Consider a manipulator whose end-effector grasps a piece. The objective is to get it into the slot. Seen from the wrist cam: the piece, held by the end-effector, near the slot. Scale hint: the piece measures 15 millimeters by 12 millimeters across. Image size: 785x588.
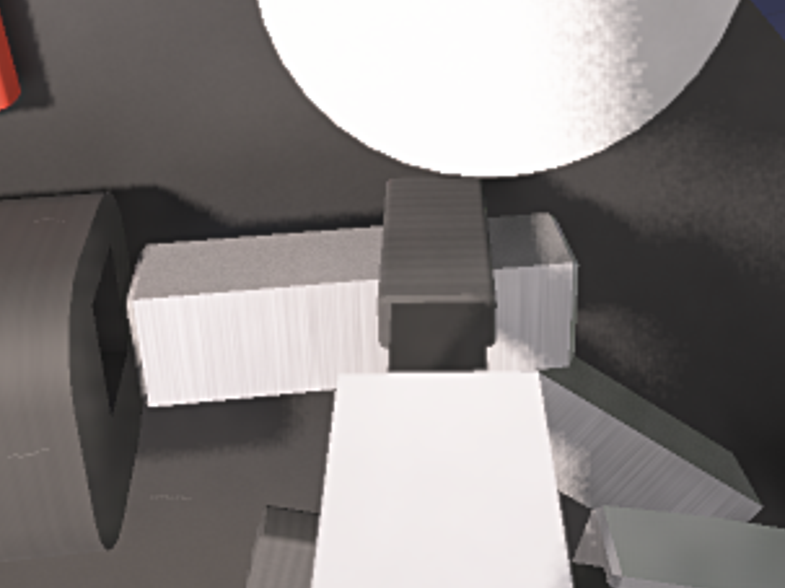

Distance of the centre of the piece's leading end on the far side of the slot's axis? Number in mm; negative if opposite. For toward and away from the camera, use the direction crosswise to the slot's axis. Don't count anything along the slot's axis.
-6.7
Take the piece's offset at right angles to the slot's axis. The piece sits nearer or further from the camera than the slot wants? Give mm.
Nearer, 6.7 mm.
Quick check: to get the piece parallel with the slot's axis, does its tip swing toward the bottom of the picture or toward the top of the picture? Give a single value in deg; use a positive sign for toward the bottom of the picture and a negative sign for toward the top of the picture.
0
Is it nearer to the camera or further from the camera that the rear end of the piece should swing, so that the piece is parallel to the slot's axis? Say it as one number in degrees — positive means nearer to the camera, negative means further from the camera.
0
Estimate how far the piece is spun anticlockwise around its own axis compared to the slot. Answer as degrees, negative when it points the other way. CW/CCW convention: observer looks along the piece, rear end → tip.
0
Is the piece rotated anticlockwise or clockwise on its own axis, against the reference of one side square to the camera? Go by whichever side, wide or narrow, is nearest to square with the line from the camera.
Anticlockwise
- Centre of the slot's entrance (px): [111, 329]
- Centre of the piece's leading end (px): [139, 324]
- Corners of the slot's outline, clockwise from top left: [111, 243], [127, 350], [111, 419], [91, 304]
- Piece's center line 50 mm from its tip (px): [543, 289]
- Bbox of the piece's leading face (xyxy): [126, 256, 151, 395]
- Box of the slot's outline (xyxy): [91, 243, 127, 419]
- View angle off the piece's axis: 80°
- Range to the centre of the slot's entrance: 13.8 cm
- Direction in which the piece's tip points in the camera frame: [-0.99, 0.06, -0.11]
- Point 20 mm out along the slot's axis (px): [269, 315]
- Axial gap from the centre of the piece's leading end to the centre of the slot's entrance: 4.8 mm
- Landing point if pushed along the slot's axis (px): [99, 328]
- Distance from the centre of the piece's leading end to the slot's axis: 6.7 mm
